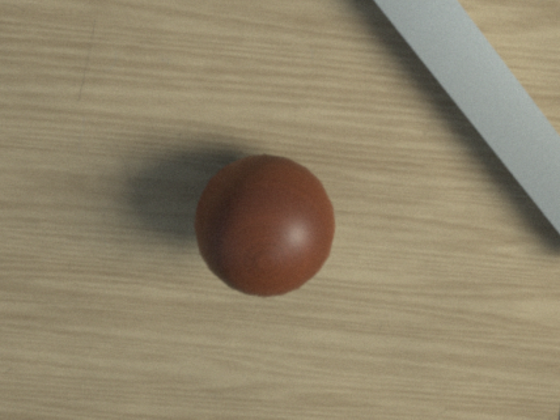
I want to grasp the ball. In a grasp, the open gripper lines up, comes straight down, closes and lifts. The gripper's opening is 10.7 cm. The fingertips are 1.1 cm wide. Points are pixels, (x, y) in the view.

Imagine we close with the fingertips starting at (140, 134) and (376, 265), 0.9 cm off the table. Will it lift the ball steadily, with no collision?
Yes.
